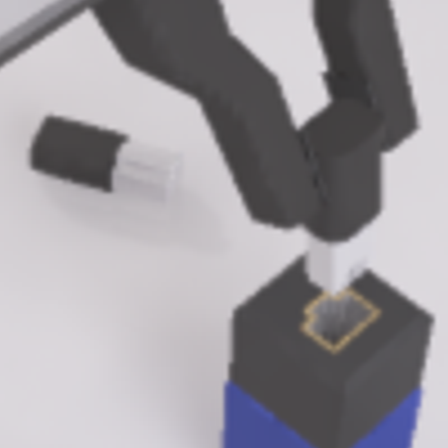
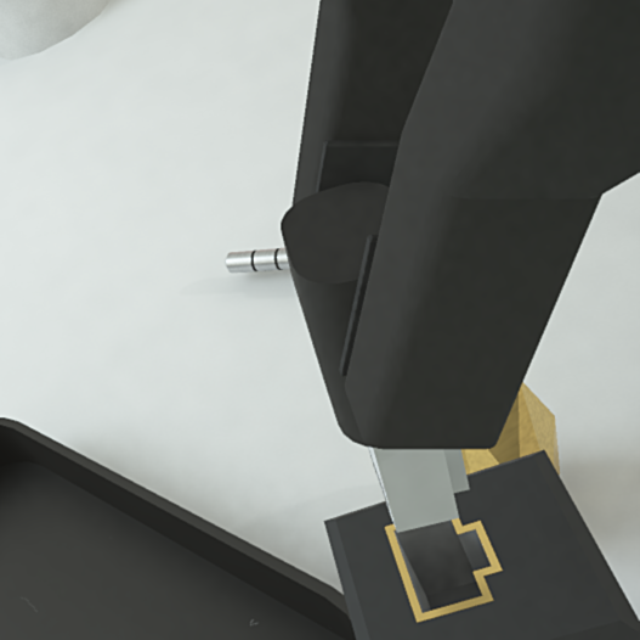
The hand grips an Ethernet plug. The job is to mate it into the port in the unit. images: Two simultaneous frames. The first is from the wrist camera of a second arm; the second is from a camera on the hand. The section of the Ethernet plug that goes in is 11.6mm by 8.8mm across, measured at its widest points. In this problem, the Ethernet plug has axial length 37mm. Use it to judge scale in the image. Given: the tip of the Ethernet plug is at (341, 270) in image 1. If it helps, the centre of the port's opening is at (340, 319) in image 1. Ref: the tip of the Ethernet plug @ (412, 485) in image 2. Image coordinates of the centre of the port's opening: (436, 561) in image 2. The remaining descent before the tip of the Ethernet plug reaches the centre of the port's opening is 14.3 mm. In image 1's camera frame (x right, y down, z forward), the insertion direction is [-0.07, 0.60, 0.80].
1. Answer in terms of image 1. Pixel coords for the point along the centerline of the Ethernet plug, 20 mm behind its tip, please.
(340, 195)

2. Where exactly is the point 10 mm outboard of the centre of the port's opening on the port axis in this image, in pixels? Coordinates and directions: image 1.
(344, 288)

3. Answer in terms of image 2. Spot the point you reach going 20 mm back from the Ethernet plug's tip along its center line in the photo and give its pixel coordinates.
(379, 358)

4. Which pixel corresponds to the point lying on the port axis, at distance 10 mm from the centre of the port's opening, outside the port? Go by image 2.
(412, 512)

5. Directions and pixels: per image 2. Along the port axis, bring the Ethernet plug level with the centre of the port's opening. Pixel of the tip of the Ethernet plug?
(445, 558)

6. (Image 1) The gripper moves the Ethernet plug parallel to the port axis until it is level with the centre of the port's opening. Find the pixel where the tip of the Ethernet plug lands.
(335, 316)

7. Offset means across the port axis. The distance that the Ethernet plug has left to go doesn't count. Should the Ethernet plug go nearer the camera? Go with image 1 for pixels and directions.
Yes

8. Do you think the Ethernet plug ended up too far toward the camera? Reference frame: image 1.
No

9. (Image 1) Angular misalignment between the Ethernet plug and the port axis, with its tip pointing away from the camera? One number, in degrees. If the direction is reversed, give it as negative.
-4

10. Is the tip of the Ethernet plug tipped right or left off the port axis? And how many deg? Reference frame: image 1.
5° right

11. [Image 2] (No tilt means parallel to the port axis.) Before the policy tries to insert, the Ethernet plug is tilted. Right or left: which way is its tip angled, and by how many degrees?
Left, 7 degrees
